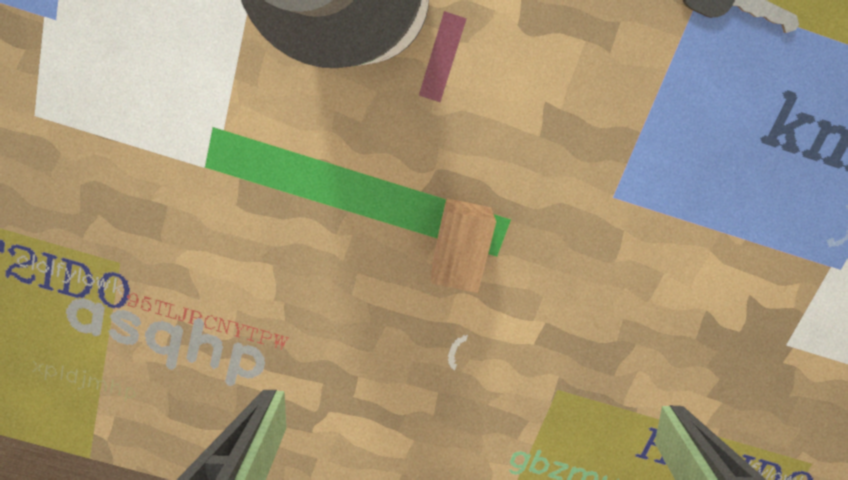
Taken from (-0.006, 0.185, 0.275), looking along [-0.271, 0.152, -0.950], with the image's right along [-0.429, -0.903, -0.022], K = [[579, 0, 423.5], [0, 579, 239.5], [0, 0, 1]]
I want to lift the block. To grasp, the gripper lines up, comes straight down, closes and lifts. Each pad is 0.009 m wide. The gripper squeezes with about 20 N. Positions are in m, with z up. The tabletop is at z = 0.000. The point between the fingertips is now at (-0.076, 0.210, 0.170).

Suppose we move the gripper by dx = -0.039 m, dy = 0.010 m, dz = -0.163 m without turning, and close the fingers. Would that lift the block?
No.

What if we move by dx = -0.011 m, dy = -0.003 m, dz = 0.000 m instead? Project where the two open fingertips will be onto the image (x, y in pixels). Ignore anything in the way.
(323, 442) and (686, 457)

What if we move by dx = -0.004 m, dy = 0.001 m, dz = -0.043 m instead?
(326, 334) and (604, 344)

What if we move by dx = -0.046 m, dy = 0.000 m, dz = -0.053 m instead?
(397, 425) and (644, 435)

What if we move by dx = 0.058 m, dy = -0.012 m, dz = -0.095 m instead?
(301, 97) and (534, 105)

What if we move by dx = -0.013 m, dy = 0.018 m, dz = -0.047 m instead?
(294, 372) and (557, 382)
